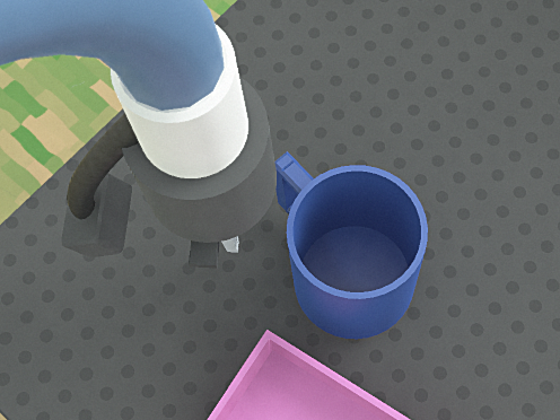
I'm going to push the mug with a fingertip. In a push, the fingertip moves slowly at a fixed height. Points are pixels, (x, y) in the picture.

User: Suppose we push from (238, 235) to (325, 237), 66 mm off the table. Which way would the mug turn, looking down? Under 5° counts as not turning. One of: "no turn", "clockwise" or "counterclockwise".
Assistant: no turn
